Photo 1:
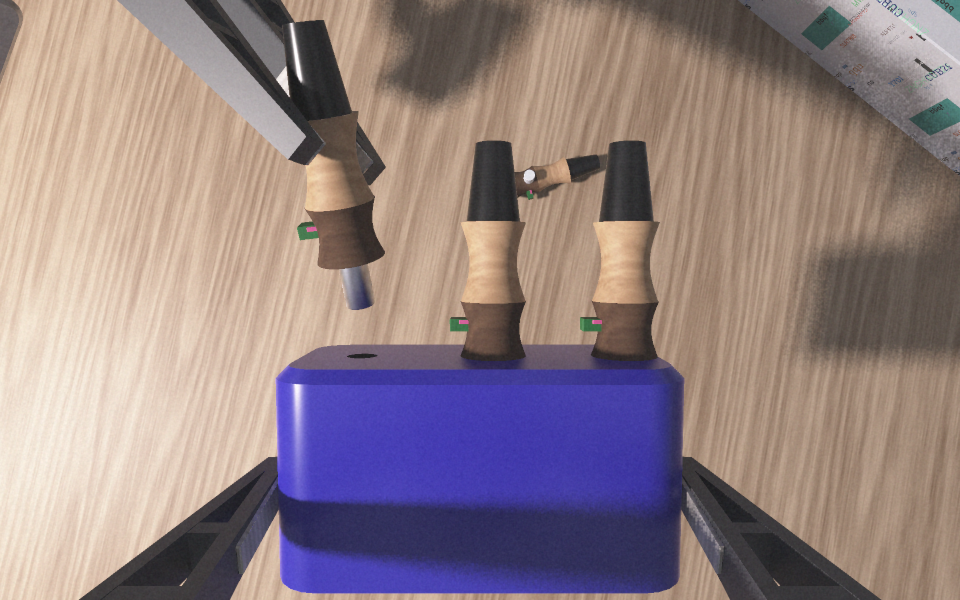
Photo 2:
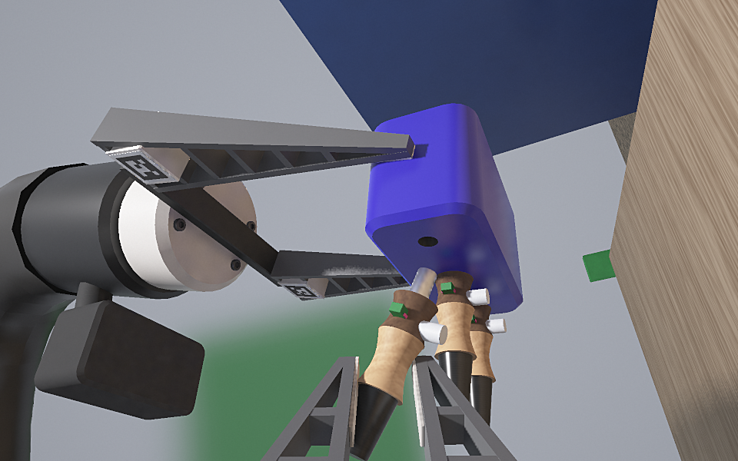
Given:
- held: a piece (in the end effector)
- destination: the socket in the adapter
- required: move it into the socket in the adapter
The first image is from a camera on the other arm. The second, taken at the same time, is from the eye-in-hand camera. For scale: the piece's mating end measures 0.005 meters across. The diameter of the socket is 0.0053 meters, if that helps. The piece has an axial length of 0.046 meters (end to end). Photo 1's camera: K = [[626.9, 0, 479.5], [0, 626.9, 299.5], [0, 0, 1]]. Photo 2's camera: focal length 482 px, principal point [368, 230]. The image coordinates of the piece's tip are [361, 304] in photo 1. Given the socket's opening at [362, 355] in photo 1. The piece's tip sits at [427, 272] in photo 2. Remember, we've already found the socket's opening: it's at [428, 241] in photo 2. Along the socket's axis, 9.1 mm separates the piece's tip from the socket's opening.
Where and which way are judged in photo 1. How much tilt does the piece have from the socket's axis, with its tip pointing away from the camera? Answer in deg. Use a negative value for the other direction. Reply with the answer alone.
17
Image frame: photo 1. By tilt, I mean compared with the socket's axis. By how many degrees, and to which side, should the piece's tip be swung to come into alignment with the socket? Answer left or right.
10 degrees, left
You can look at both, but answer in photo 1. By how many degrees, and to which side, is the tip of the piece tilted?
10° to the right
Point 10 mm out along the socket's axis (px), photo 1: [361, 299]
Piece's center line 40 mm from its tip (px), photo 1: [311, 64]
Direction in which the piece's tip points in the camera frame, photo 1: [0.12, 0.92, 0.37]
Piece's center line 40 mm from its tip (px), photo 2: [364, 428]
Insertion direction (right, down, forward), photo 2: [0.07, -0.85, 0.53]
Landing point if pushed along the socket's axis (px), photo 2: [428, 241]
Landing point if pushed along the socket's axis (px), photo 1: [361, 355]
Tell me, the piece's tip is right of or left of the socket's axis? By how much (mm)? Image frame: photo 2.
0.0 mm
